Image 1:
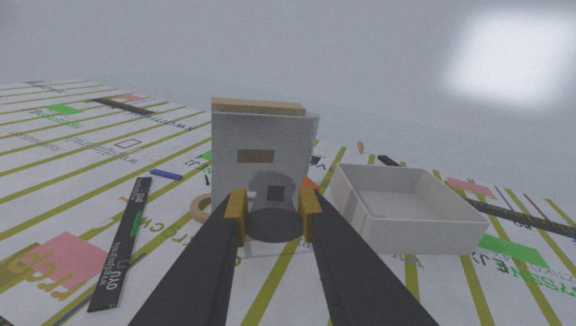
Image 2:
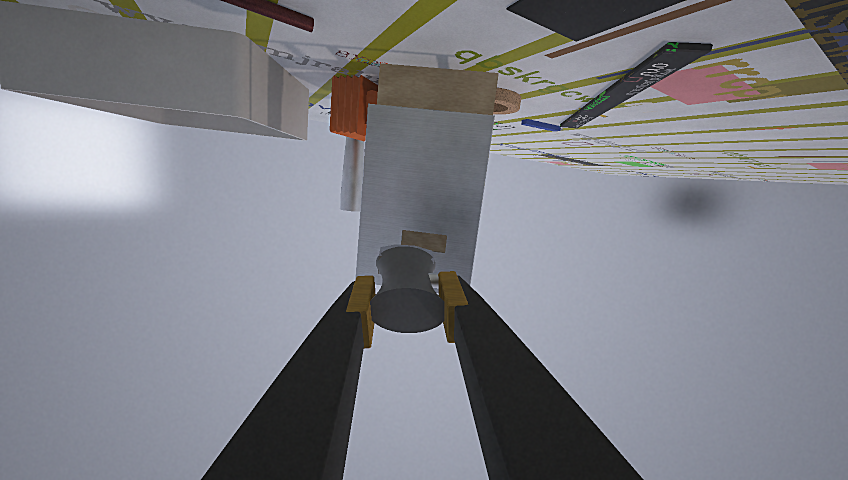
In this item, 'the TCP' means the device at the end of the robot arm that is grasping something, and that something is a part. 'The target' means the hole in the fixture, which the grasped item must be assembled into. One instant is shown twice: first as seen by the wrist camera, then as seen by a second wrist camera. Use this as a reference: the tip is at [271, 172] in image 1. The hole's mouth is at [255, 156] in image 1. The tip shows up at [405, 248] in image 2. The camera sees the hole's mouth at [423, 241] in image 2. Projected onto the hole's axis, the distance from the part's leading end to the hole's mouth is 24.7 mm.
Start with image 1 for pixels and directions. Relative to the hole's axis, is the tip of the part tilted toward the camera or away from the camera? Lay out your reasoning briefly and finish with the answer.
Tip at [271, 172]
50 mm back along its center line: [273, 212]
If it were straight, that would be at [291, 223]
The difference has a component of 15.1 px toward the camera
At about 1.59 px/mm, that's 15.1 / 1.59 = 9.5 mm
Its tail end leans asin(9.5 / 50) = 11° that way, so its tip points away from the camera
Answer: away
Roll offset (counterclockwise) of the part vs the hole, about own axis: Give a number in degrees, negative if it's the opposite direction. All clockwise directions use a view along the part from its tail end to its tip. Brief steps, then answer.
Across its tip, its midline runs from [263, 172] to [279, 173]
Matched to the hole, that would run from [263, 172] to [279, 173]
So it's rolled about 0°
Answer: 0
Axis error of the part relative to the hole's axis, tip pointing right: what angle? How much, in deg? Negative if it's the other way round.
+7
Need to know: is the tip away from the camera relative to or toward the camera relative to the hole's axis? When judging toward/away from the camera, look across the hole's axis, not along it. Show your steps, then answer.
Tip at [271, 172], hole at [255, 156]
Gap along the axis ≈ 24.7 mm
Pushed straight in, it lands at [265, 156]
Its miss has a component of 3.1 px away from the camera
Scale that way ≈ 1.21 px/mm
Offset = 3.1 / 1.21 = 2.6 mm
Answer: away
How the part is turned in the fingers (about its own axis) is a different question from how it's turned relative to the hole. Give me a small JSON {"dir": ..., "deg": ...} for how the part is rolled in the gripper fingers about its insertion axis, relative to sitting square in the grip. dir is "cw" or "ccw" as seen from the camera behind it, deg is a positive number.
{"dir": "cw", "deg": 7}
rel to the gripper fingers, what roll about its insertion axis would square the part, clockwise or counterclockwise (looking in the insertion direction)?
counterclockwise
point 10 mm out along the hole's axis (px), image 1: [257, 162]
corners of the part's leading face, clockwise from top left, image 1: [264, 169], [280, 170], [279, 175], [263, 174]
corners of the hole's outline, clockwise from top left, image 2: [402, 229], [447, 235], [445, 253], [400, 247]
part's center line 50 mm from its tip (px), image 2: [407, 294]
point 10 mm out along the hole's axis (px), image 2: [421, 244]
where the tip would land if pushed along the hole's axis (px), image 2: [411, 240]
